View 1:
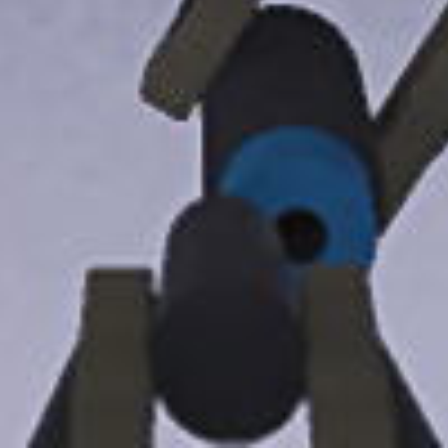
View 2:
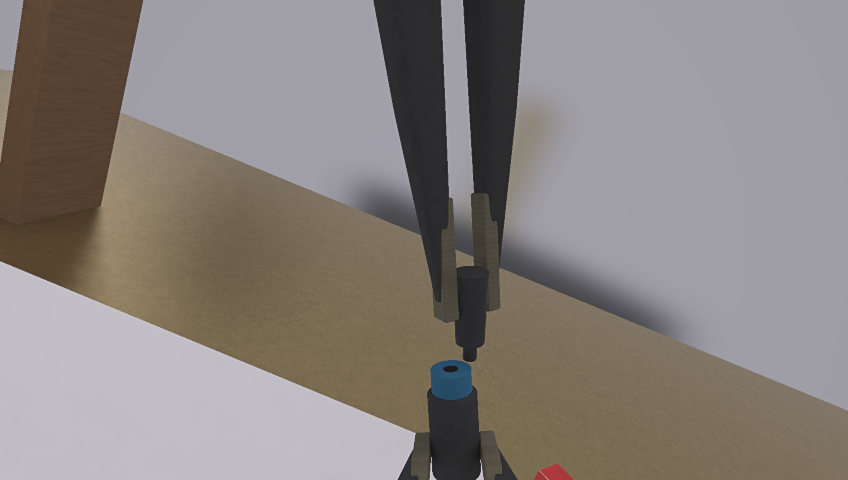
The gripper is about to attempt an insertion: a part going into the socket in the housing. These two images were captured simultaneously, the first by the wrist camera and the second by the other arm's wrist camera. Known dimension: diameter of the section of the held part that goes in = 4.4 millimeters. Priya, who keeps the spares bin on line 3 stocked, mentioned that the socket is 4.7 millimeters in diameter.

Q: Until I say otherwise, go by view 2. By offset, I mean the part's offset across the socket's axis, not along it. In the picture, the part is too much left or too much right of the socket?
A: Too much right

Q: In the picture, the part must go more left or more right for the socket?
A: More left

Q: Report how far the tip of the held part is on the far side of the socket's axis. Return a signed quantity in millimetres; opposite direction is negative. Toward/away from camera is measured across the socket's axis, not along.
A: 2.2

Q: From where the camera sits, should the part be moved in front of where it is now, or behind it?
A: in front

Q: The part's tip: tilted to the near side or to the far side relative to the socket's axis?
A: far side

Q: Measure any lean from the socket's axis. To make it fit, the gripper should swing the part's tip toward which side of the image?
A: Right

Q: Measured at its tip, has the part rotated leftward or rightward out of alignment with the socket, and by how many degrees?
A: Leftward, 3.1°
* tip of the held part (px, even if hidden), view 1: (221, 230)
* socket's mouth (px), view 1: (299, 236)
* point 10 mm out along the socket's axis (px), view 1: (305, 291)
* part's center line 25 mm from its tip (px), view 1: (228, 340)
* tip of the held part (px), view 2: (469, 358)
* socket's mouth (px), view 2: (450, 368)
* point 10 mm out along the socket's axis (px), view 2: (448, 338)
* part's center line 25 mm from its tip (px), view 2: (470, 284)
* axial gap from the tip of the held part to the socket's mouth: 2.2 mm
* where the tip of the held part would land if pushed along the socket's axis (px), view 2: (470, 365)
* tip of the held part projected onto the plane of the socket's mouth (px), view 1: (221, 219)

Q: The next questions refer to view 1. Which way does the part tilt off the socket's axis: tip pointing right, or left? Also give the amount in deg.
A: left, 0.8°
